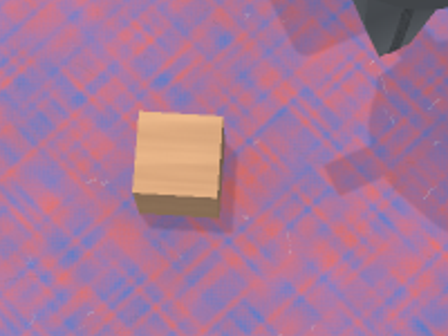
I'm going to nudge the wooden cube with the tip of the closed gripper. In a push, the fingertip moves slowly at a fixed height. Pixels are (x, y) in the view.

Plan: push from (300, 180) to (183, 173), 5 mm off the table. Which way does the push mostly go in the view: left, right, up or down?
left

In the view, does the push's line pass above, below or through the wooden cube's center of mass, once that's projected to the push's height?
Through it

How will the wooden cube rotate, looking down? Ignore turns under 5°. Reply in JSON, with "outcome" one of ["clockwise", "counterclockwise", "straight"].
{"outcome": "straight"}
